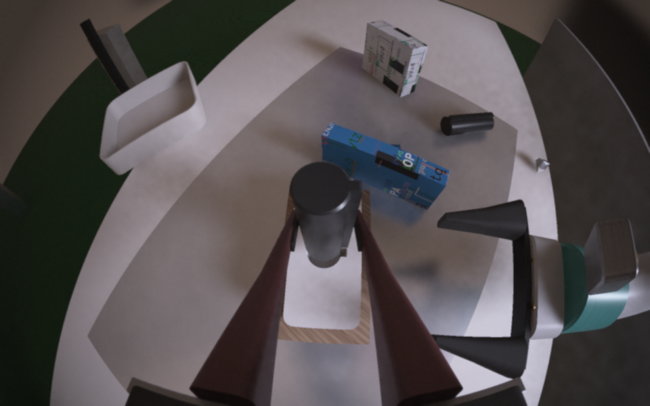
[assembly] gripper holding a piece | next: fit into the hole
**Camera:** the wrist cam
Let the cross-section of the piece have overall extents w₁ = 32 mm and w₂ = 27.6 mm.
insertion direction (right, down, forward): [0.00, 0.43, 0.90]
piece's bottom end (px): (323, 243)
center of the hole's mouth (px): (324, 251)
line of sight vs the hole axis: 16 degrees
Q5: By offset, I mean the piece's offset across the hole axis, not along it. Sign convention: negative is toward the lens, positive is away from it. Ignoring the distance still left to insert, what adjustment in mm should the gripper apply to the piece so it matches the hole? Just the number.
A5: -1.8
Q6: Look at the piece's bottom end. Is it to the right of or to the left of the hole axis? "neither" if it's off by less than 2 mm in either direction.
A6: neither
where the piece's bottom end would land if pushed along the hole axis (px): (323, 249)
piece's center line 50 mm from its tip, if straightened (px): (322, 217)
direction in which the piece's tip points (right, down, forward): [0.00, 0.42, 0.91]
